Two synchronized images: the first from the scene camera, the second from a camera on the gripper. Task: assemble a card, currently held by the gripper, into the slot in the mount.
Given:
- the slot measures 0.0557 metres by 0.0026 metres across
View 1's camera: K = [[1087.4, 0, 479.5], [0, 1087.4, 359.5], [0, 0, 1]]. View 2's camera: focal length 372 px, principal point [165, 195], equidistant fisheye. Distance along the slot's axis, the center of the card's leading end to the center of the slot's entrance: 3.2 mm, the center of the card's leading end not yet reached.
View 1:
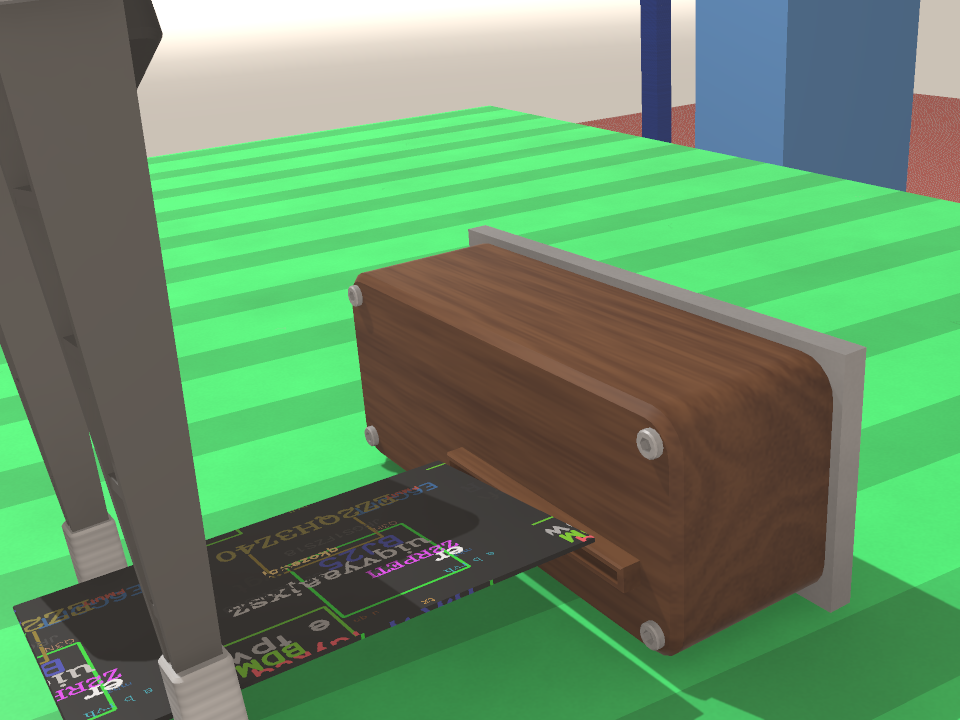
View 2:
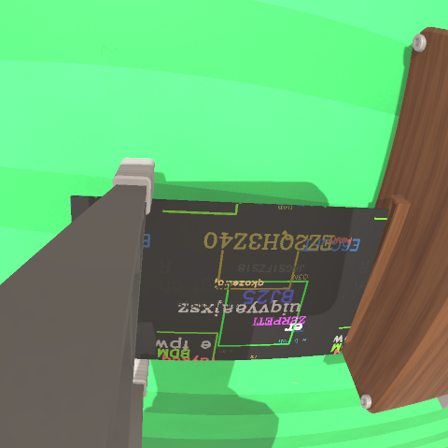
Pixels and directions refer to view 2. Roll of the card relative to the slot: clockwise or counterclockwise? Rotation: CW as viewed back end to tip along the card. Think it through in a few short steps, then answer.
Across its tip, its midline runs from [340, 349] to [387, 213]
Matched to the slot, that would run from [337, 343] to [393, 218]
So it's rolled about 7° counterclockwise
=> counterclockwise

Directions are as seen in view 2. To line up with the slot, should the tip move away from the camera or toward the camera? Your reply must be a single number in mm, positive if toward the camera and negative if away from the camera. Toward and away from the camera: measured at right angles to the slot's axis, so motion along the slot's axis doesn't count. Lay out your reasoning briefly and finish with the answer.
View 2: tip at [364, 289], slot at [365, 278]
View 1: tip at [509, 496], slot at [524, 516]
Let g be the gap along the axis, d the offset away from view 2's camera, and s the offset downward in view 2
s ≈ 3.5 mm
In view 2 it looks 0.5 mm out along the axis: 0.85 g + 0.53 d - 0.01 s = 0.5
In view 1 it looks -4.5 mm across the axis (down is positive): 0.99 d - 0.14 s = -4.5
Solving: g = 3.2 mm, d = -4.1 mm
=> -4.1
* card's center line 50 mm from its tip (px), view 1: [262, 588]
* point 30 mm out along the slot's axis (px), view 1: [388, 569]
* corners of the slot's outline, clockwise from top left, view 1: [449, 460], [617, 571], [617, 584], [450, 470]
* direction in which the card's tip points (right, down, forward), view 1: [0.84, -0.25, 0.48]
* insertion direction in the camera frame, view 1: [0.84, -0.25, 0.48]
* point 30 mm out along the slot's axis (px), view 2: [280, 281]
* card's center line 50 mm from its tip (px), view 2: [206, 292]
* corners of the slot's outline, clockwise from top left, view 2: [392, 200], [396, 205], [340, 338], [338, 333]
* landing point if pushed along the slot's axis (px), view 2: [372, 289]
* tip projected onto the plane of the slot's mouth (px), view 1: [522, 491]
